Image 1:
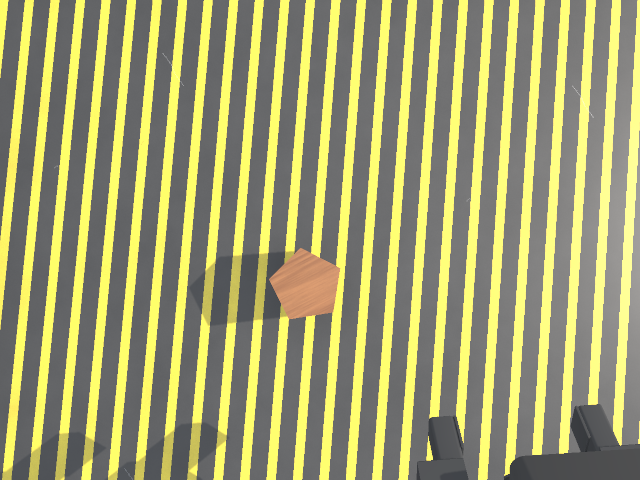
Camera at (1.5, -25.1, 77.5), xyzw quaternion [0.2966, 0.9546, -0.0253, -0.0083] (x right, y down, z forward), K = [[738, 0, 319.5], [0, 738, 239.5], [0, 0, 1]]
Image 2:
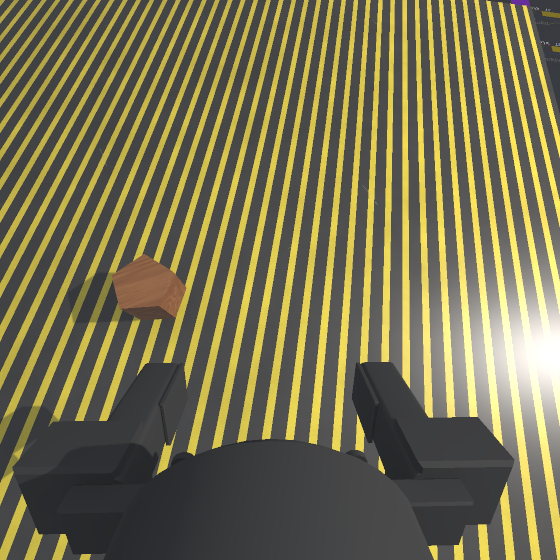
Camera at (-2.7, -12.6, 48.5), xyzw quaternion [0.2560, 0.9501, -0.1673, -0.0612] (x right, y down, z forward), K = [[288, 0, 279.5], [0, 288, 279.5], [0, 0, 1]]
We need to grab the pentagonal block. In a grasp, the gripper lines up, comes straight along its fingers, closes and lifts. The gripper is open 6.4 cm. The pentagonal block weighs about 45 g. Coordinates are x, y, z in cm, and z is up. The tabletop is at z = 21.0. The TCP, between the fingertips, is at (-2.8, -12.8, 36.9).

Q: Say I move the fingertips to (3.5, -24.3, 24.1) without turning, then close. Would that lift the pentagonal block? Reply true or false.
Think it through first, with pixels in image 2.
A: Open fingertips: (103, 301) and (178, 301)
Their height above the table: 3.1 cm
Way in: clear.
The fingers overlap it by 1.6 cm from their tips.
Width at the pads: 4.0 cm
Once gripped, the pads press on it about 20° from head-on.
Weight: about 45 g
Center of mass: (151, 290)
The pads can hold that.
Answer: true

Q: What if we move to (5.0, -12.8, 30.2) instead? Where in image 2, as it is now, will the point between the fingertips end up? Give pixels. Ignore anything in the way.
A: (145, 460)

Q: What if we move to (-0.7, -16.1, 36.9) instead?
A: (183, 333)
